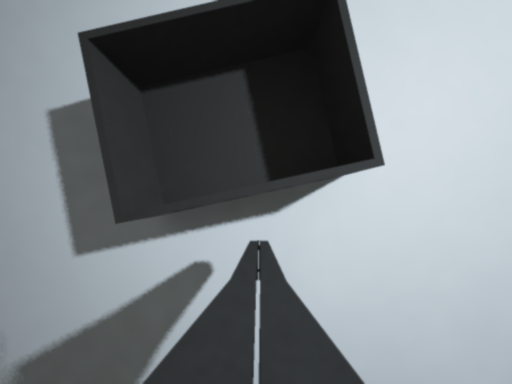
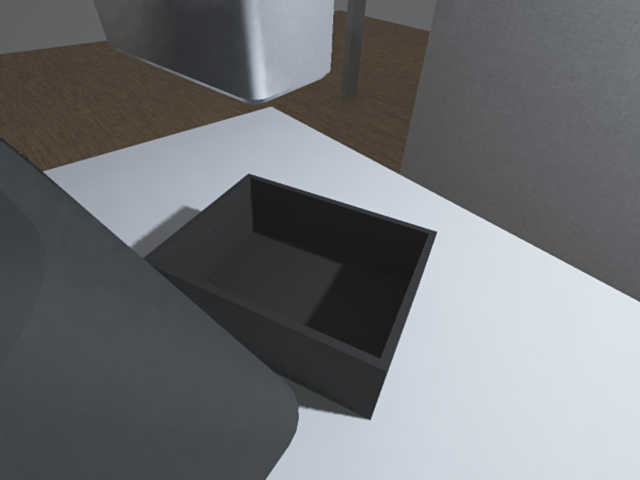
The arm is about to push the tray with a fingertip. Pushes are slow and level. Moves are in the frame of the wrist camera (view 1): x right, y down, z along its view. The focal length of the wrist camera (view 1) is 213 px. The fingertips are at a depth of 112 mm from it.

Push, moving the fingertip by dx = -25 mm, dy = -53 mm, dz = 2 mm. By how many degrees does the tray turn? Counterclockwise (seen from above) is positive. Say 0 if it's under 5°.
-16

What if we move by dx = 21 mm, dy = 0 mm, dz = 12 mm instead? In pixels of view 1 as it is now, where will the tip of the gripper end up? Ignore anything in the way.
[295, 240]

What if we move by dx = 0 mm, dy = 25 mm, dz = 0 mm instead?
[259, 293]

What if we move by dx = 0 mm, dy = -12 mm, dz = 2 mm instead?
[258, 223]
